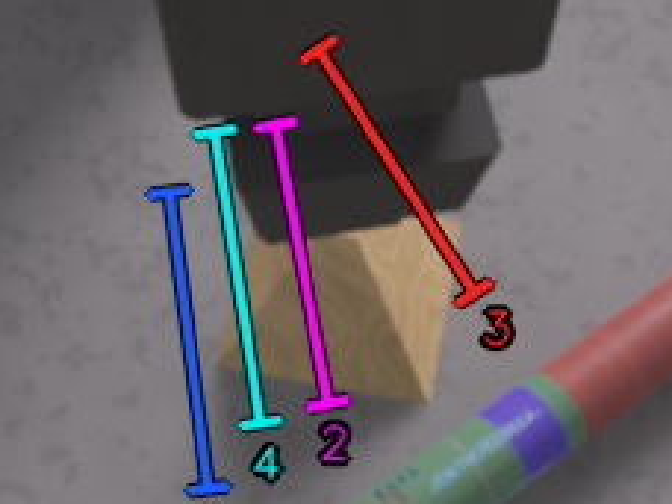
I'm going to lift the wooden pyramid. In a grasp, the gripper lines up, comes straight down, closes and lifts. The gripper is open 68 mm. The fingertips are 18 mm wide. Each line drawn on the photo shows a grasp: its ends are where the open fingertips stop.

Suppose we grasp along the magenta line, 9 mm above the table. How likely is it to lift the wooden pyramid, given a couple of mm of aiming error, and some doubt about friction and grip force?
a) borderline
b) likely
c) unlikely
c
